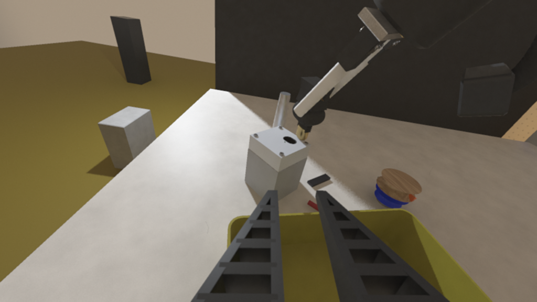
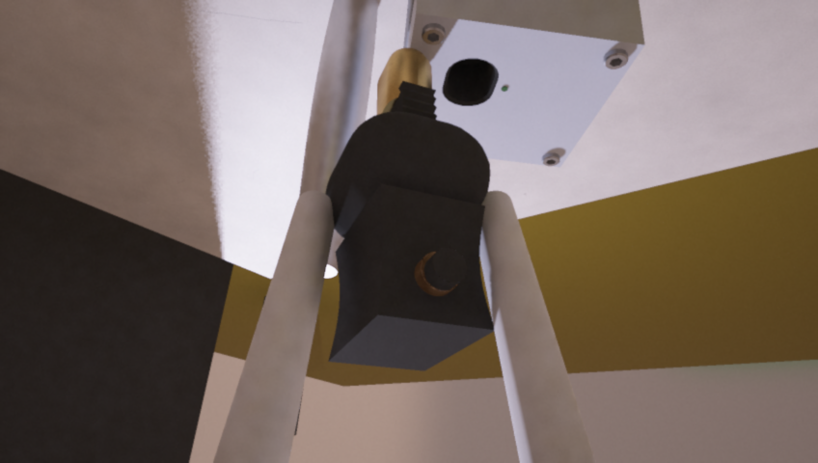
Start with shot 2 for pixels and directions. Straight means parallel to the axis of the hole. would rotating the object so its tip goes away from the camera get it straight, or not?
no
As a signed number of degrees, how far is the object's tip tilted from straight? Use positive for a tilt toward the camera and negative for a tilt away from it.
-3°
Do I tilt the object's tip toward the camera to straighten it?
Yes.
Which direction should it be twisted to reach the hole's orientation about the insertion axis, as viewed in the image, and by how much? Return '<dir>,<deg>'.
counterclockwise,16
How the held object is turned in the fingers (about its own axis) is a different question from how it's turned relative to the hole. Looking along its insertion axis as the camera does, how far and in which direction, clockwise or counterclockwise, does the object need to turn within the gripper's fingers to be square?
It needs to turn 22° counterclockwise in the fingers.
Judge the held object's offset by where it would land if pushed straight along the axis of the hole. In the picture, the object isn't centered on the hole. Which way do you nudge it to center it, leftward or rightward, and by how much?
Rightward, 19 mm
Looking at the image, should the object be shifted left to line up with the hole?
No
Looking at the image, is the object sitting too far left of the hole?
Yes
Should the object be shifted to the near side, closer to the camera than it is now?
No
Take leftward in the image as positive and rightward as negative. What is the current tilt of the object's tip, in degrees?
5°
